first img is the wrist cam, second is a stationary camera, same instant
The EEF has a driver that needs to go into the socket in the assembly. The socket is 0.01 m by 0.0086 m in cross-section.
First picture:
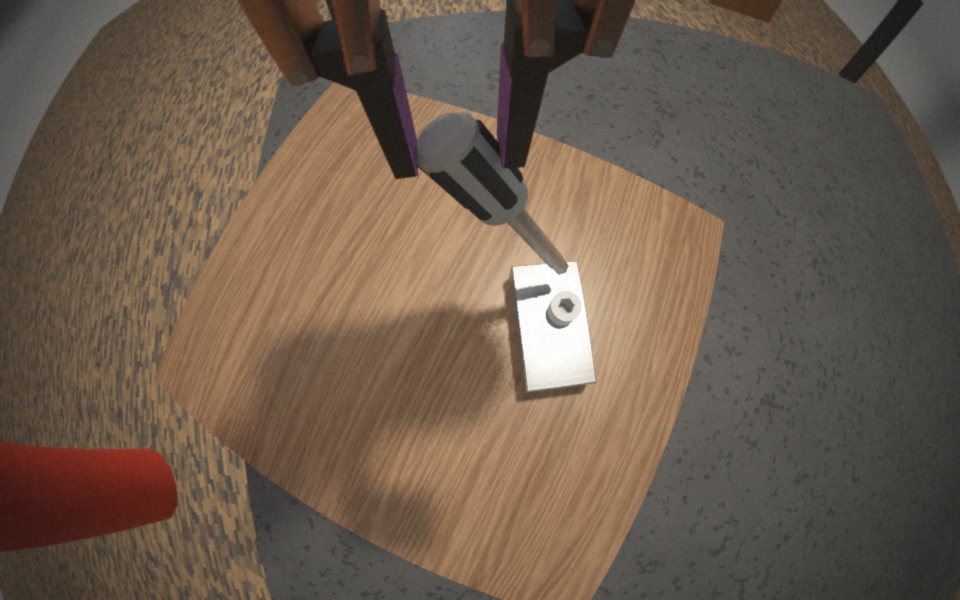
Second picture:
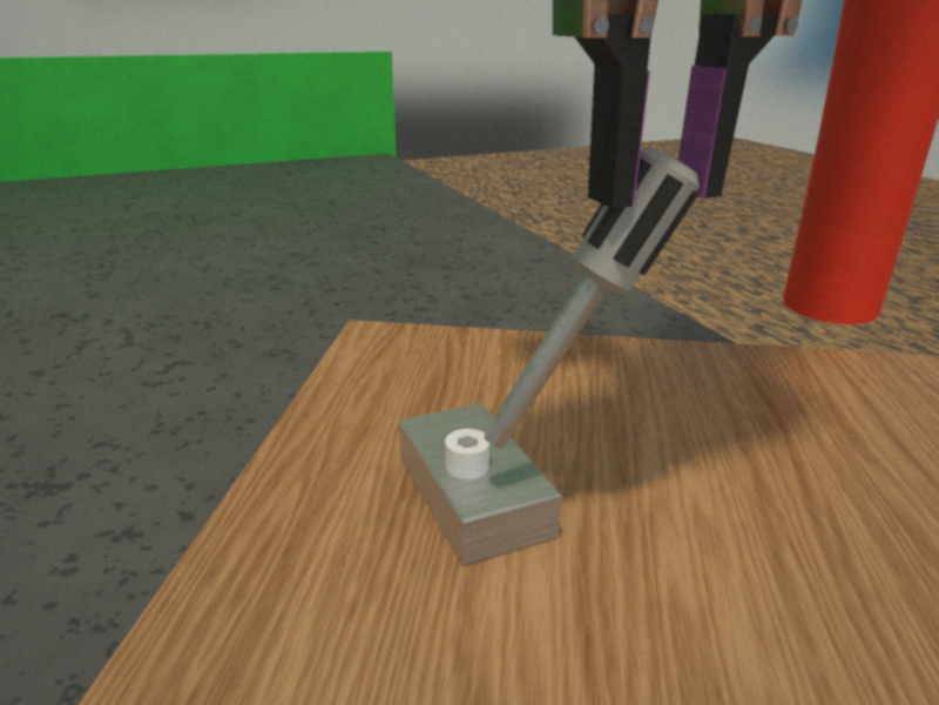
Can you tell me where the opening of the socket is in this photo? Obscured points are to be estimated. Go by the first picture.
(566, 305)

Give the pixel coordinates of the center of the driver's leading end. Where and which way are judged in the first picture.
(561, 268)

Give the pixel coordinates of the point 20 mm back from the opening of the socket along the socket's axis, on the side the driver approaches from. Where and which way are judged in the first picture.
(574, 296)

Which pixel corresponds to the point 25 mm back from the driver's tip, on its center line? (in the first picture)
(546, 250)

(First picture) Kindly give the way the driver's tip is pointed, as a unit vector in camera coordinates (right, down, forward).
[0.49, 0.27, 0.83]

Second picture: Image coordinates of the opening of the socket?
(467, 441)

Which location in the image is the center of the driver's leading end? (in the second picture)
(492, 441)

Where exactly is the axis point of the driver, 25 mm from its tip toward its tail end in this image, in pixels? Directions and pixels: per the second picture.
(525, 390)

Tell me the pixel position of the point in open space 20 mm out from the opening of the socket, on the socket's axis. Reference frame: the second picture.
(468, 400)

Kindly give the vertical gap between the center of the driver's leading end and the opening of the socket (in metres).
0.0112 m

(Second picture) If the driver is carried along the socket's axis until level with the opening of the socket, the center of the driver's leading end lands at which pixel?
(492, 465)

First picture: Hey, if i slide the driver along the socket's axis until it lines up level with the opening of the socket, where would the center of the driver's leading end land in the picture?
(557, 274)

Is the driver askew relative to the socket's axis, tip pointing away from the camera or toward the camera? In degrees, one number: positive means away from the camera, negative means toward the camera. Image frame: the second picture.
-7

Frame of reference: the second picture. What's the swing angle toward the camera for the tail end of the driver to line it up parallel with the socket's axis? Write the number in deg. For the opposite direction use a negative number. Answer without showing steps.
+7

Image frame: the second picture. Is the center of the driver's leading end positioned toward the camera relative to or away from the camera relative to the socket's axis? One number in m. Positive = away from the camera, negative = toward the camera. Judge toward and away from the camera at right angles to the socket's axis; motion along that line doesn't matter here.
-0.0167

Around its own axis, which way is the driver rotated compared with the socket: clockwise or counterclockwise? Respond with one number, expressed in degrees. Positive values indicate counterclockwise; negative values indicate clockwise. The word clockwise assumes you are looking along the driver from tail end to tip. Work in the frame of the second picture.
0

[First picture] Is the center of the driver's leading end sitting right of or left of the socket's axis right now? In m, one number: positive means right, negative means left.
-0.0043

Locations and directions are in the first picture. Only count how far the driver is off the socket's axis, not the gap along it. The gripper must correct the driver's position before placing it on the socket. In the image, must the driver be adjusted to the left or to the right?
To the right
